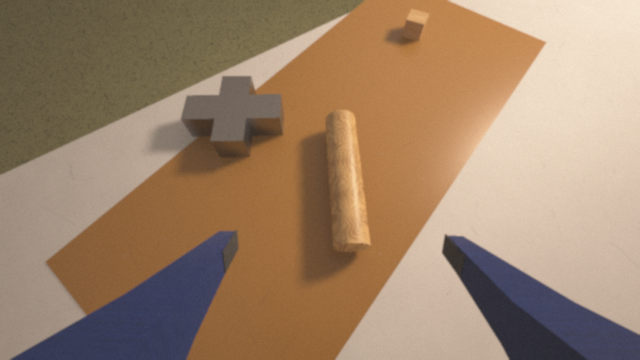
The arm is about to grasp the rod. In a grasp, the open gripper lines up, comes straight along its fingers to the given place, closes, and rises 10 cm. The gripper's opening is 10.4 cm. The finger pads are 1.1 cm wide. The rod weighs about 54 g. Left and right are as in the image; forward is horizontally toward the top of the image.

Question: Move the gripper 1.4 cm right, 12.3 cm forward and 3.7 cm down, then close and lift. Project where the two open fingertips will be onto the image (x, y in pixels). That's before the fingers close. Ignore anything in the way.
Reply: (285, 103) and (412, 105)

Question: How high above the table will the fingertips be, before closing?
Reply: 6.4 cm

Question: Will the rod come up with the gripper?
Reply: No.

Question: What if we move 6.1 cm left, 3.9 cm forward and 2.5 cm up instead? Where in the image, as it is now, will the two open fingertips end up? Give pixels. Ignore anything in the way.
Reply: (111, 147) and (323, 151)

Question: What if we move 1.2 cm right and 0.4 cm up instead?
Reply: (260, 236) and (470, 240)
